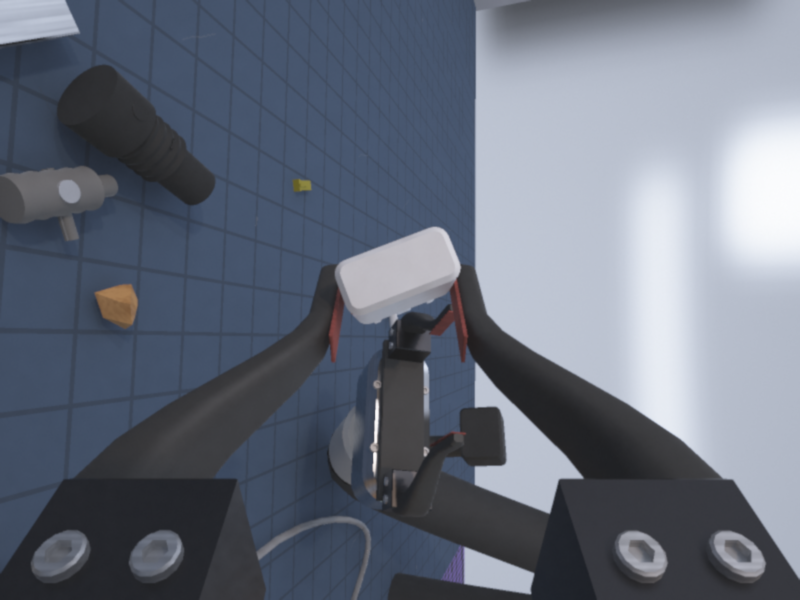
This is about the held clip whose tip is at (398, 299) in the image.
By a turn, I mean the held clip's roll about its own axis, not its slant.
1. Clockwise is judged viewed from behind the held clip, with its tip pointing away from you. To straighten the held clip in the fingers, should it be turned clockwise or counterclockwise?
clockwise
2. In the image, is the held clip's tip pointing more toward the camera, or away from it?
away
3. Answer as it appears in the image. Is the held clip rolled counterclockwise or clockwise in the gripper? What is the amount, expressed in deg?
21 degrees counterclockwise
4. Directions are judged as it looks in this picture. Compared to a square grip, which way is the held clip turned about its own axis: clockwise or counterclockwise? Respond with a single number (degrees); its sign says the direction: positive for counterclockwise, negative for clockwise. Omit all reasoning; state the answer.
21
